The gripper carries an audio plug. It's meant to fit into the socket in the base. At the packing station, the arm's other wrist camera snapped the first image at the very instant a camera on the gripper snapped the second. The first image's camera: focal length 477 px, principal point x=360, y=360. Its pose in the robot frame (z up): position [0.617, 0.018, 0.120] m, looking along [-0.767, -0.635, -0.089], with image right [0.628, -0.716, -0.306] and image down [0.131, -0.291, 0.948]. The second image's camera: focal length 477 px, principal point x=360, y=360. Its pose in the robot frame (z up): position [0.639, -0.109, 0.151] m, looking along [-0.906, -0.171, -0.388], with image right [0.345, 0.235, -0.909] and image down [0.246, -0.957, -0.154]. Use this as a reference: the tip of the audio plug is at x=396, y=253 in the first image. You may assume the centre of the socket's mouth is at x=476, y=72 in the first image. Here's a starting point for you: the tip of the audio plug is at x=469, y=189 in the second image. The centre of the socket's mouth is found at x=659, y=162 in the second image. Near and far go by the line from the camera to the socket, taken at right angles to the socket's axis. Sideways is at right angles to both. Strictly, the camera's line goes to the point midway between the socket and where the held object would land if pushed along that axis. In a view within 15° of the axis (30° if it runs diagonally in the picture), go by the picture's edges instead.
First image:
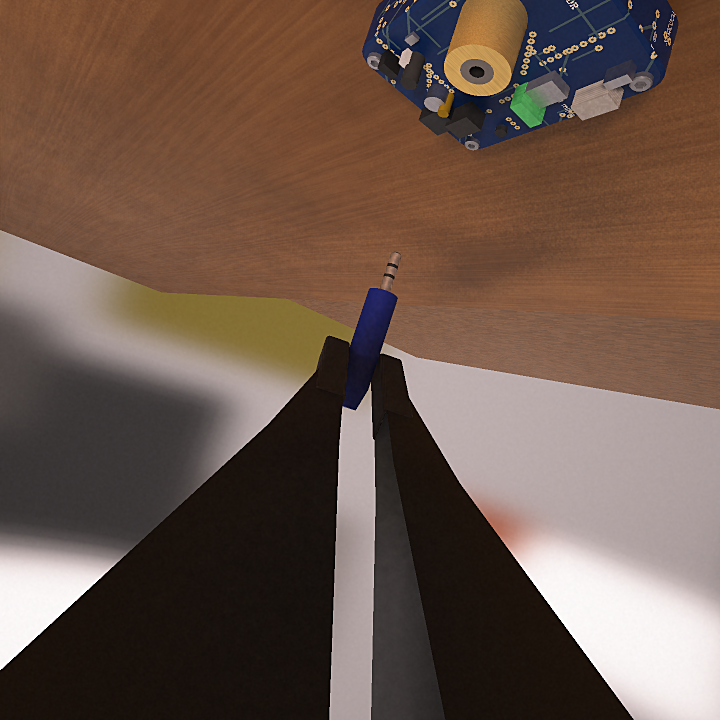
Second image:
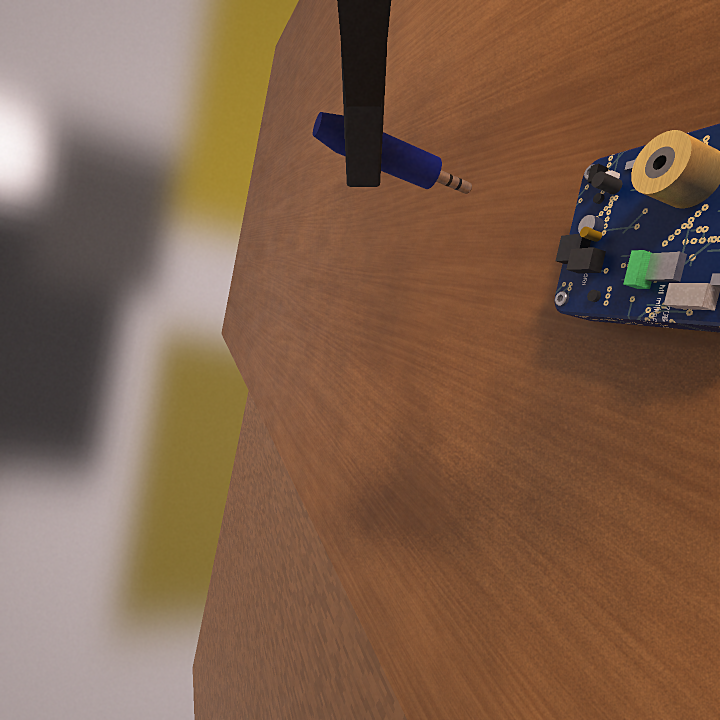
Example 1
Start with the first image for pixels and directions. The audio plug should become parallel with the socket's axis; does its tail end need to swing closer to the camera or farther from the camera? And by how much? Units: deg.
farther, 3.1°
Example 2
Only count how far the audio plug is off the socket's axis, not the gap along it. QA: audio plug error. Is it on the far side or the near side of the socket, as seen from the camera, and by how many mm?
Far side, 32 mm
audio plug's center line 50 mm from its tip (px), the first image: x=346, y=404
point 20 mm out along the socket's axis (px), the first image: x=454, y=143
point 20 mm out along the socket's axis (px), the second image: x=609, y=138
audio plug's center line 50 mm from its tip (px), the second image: x=320, y=125
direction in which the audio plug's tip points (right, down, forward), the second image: [0.89, 0.18, 0.43]
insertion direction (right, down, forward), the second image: [0.91, 0.15, 0.39]
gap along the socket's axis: 41 mm
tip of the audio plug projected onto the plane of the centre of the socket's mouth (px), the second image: x=566, y=223
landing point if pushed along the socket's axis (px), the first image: x=434, y=136
